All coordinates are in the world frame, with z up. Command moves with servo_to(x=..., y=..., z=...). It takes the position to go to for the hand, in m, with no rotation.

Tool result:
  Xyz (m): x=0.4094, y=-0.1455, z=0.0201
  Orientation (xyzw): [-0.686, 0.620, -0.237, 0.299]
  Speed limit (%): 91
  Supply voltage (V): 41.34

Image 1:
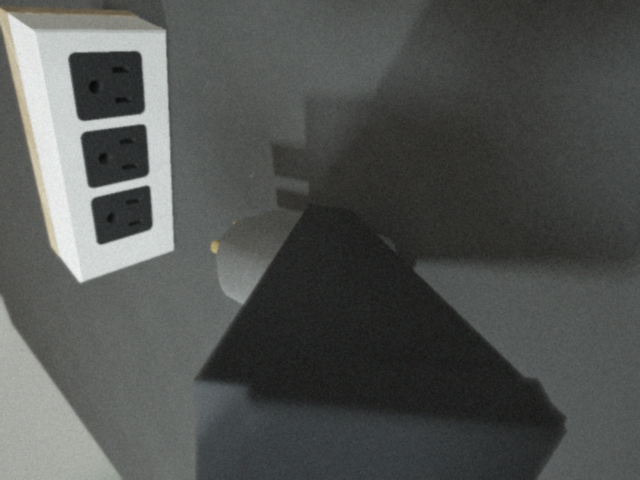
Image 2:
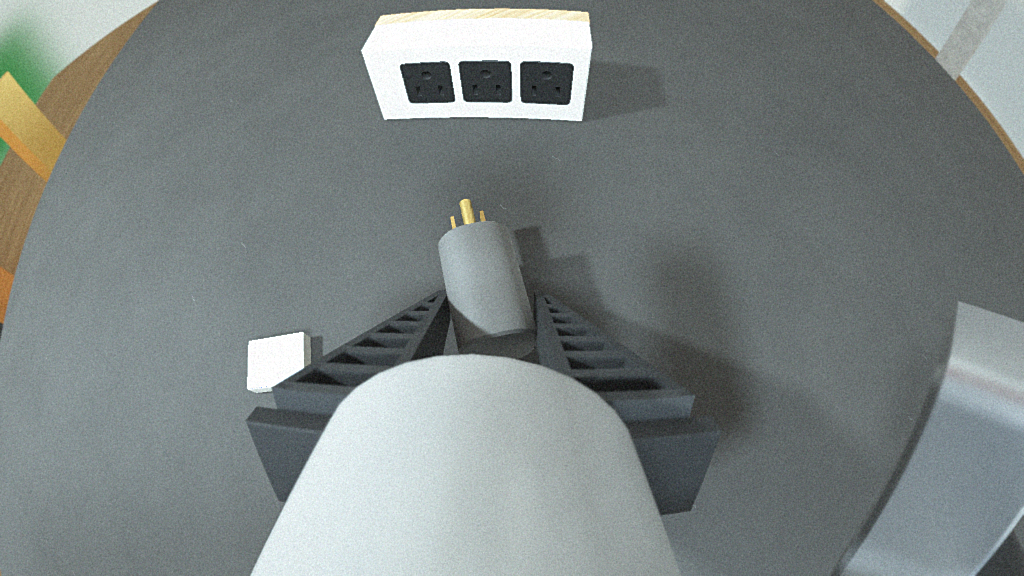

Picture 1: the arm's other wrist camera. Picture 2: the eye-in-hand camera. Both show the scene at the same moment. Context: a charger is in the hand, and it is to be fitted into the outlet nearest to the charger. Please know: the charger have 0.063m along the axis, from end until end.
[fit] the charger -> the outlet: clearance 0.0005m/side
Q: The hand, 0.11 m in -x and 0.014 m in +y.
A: servo_to(x=0.2994, y=-0.1315, z=0.0201)
